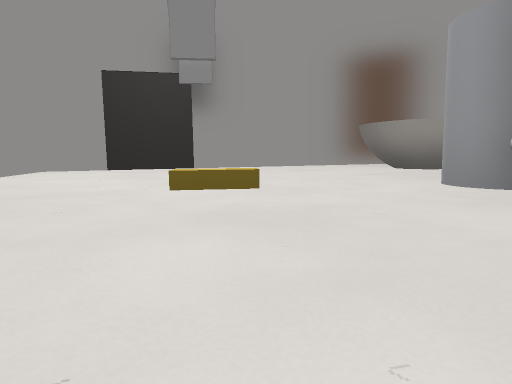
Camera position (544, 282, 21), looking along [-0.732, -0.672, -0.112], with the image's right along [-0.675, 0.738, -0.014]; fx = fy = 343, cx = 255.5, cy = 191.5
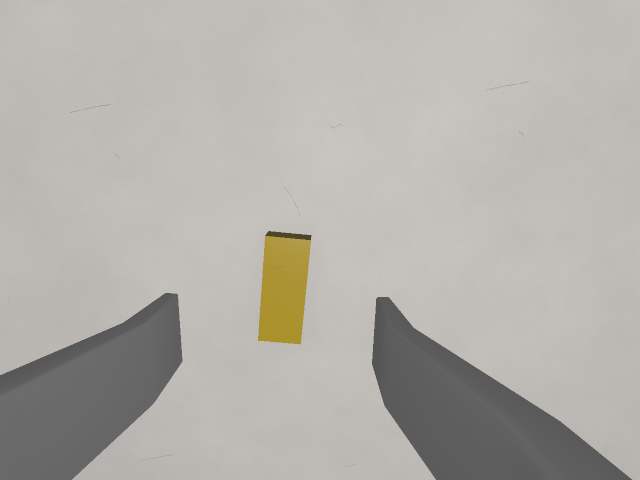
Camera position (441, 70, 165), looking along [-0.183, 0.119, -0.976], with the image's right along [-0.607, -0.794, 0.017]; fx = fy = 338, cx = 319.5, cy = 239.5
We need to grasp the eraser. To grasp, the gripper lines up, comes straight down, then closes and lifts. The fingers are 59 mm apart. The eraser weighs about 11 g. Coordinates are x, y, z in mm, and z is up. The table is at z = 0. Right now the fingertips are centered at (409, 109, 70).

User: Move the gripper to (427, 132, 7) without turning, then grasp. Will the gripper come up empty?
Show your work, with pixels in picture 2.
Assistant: Open fingertips: (169, 266) and (292, 268)
Their height above the table: 7 mm
Way in: a finger hits the eraser at (292, 293).
Answer: Yes

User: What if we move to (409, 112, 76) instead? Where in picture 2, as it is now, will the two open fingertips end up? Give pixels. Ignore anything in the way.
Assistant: (165, 343) and (369, 346)
